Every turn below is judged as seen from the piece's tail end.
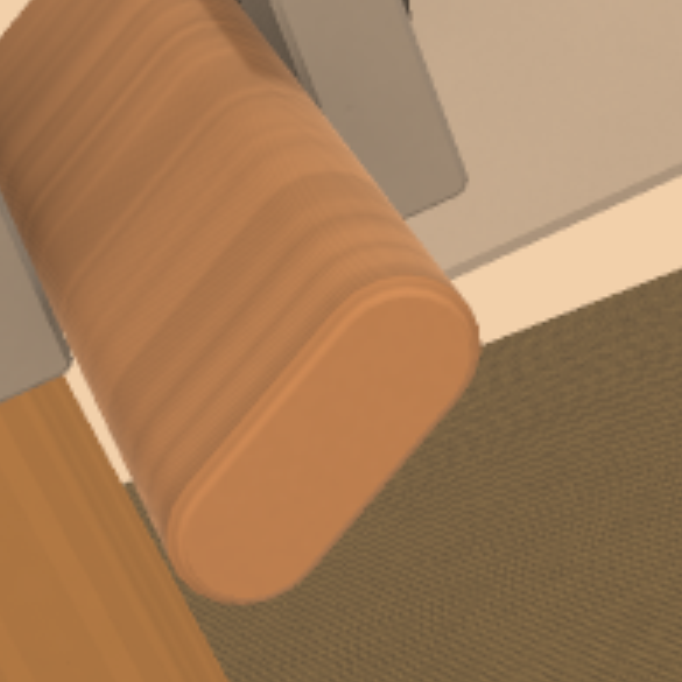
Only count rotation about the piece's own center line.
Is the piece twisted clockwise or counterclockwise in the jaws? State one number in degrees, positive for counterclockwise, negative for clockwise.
-29
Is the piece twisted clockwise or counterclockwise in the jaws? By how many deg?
clockwise, 29°
